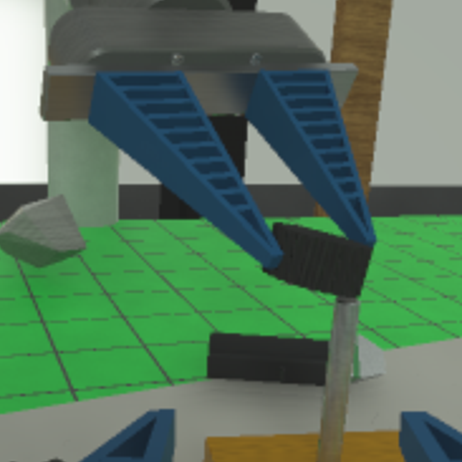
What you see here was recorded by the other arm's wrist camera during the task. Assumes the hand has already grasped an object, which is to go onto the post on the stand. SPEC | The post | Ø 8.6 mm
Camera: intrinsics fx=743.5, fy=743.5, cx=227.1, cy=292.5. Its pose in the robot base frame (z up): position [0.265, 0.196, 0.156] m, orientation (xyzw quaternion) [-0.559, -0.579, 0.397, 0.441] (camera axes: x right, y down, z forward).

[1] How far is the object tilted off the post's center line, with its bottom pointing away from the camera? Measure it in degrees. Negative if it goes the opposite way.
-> -8
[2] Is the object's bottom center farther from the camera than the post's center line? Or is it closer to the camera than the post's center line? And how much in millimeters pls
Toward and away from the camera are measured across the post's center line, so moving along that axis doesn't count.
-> Can't tell exactly from this view: probably between 12.0 mm closer and 1.0 mm farther. I'd look again from closer, or from another side.
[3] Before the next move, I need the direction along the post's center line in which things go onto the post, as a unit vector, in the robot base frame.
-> [0.00, 0.00, -1.00]
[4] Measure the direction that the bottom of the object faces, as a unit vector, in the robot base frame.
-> [0.11, -0.18, -0.98]
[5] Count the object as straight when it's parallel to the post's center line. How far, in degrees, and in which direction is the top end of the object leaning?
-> 9° to the right
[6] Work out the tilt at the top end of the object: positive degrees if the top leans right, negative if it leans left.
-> +9°
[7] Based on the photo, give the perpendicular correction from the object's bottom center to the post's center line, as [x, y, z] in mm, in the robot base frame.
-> [-1.9, 13.5, 0.0]
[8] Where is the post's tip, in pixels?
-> (347, 299)
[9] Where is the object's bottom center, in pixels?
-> (310, 282)
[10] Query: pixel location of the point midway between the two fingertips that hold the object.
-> (323, 254)
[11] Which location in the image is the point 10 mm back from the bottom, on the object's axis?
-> (318, 253)
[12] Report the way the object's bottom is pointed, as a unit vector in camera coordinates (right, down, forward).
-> [-0.25, 0.95, 0.18]
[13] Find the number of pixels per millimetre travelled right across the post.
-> 3.0
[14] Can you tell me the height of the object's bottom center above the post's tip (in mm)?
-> 5.6
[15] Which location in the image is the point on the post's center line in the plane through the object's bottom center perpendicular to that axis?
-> (349, 283)
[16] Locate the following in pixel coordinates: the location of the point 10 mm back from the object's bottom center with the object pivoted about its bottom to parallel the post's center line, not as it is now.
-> (313, 253)
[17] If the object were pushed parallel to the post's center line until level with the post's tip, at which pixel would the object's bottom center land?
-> (308, 298)
